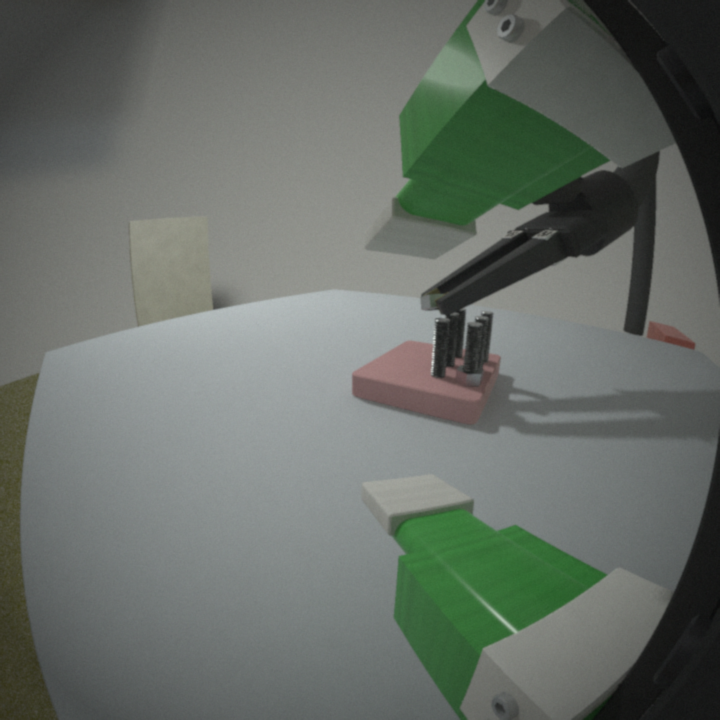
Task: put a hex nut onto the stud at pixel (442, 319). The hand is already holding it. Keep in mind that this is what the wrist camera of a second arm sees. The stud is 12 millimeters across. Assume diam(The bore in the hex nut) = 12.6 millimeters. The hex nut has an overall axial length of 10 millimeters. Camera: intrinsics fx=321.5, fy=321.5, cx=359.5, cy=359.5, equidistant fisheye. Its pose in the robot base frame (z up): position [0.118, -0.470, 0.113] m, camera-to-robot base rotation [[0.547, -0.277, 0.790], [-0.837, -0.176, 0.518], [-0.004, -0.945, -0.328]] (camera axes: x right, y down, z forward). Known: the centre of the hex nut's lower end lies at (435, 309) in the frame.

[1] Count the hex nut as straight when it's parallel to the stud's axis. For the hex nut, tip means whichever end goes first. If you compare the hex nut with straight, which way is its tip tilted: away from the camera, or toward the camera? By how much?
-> Toward the camera, 16 degrees
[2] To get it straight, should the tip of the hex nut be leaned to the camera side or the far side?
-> Lean it 16° to the far side.
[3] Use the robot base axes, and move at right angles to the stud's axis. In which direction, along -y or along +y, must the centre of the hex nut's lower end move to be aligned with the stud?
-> -y
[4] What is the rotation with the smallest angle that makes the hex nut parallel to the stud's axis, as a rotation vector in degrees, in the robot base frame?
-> [13, -13, 0]
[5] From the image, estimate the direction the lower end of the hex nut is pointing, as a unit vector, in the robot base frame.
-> [-0.22, -0.23, -0.95]
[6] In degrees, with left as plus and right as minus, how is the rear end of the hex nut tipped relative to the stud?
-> +8°
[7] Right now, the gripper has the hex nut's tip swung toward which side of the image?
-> Right
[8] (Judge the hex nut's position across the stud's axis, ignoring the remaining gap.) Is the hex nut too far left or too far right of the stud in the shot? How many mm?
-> Left, 6 mm
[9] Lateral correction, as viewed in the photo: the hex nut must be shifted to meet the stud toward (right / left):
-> Right
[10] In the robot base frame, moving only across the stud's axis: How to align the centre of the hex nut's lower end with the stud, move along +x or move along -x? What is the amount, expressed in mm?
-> 9 mm -x
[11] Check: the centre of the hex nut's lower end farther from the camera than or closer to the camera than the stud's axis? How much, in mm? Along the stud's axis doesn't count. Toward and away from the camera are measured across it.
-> Can't tell exactly from this view: probably between 8 mm farther and 24 mm farther. A closer look or another angle would help.
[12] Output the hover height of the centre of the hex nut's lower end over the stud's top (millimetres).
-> 5
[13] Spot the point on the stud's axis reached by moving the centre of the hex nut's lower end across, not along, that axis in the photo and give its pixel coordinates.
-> (442, 312)
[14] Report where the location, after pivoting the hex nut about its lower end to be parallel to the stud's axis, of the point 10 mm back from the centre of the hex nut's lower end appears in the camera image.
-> (435, 296)
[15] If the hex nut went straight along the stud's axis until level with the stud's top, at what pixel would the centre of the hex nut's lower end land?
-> (434, 315)
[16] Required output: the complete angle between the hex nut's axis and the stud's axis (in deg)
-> 18
